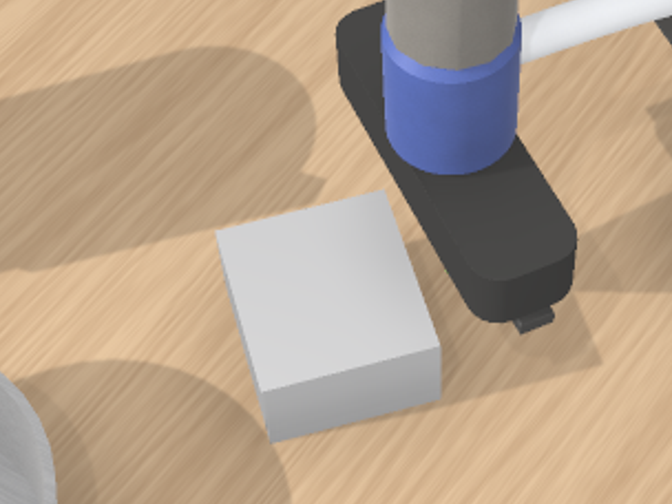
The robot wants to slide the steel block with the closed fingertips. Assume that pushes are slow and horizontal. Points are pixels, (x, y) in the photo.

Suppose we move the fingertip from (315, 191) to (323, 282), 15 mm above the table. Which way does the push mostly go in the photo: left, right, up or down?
down

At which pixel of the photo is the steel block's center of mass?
(328, 315)

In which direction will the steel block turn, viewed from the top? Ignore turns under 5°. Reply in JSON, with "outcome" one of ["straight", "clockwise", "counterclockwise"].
{"outcome": "straight"}
